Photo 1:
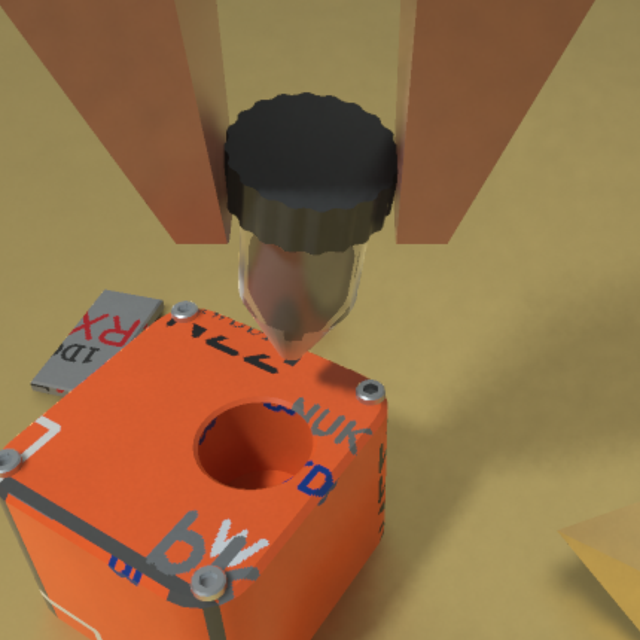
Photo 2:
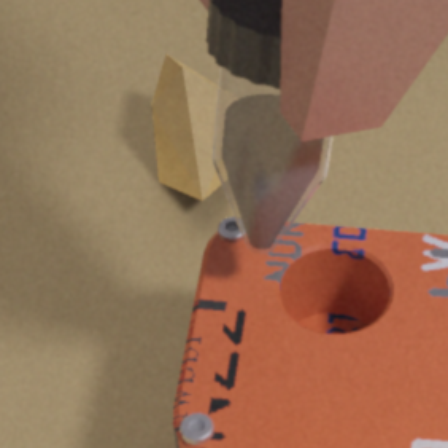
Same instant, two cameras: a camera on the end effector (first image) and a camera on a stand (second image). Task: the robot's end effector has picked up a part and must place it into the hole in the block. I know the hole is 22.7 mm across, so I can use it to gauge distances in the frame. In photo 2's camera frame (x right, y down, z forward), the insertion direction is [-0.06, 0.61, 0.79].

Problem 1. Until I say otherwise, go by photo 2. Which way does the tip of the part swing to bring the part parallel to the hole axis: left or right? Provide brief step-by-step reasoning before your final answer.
Tip at x=260, y=245
30 mm back along its center line: x=276, y=112
If it were straight, that would be at x=257, y=132
The difference has a component of 18.3 px right
At about 5.65 px/mm, that's 18.3 / 5.65 = 3.2 mm
Its tail end leans asin(3.2 / 30) = 6° that way, so its tip points left
Answer: Right
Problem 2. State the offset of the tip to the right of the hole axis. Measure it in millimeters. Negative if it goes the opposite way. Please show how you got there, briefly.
Tip at x=260, y=245, hole at x=334, y=287
Gap along the axis ≈ 12.1 mm
Pushed straight in, it lands at x=261, y=285
Its miss has a component of 73.5 px left
Scale that way ≈ 4.91 px/mm
Offset = 73.5 / 4.91 = 15.0 mm
Answer: -15.0
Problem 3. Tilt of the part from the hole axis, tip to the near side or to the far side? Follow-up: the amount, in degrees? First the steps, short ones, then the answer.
If it were straight, the part would be seen about 42° from end-on
It's seen about 53° from end-on
Its tail end leans 53 - 42 = 11° to the far side, so its tip points to the near side
Answer: 11° to the near side
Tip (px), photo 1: x=291, y=349
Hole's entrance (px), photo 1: x=255, y=440
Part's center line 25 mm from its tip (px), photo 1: x=300, y=264
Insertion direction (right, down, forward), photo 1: [0.01, 0.74, 0.67]
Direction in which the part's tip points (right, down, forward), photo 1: [-0.12, 0.60, 0.79]
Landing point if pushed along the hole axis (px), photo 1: x=294, y=392
